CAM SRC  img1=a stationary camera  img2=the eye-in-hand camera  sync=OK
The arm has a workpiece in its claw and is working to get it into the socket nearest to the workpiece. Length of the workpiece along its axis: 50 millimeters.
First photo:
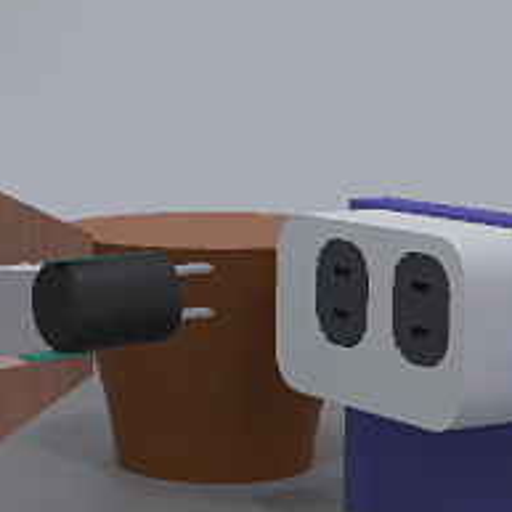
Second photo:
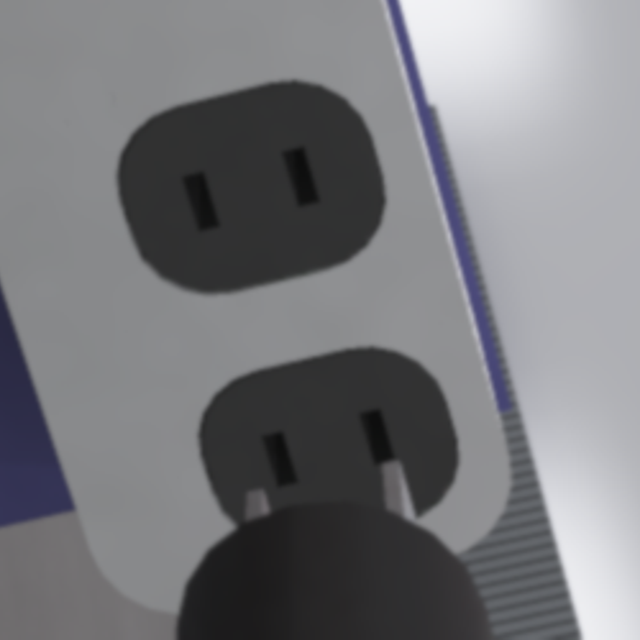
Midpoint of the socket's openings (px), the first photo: (341, 293)
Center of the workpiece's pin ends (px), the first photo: (208, 289)
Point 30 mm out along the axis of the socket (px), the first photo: (257, 300)
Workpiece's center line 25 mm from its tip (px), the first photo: (132, 298)
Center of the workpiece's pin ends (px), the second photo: (331, 503)
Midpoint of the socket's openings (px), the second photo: (250, 189)
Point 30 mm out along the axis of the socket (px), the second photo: (253, 328)
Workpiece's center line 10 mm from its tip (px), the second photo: (334, 584)
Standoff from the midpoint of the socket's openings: 51.0 mm
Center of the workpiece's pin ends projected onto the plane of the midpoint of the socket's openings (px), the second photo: (307, 222)
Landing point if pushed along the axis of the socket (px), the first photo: (354, 277)
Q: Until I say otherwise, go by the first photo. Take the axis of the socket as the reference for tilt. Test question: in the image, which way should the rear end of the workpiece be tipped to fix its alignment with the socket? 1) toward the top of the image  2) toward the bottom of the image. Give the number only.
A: 1
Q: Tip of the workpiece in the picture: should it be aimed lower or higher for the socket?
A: lower
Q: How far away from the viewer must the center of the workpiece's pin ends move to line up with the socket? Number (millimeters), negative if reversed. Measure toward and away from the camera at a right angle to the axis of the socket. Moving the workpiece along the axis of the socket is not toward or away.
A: 6.8
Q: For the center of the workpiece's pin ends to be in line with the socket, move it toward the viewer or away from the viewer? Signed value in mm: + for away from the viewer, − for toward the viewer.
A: 6.8
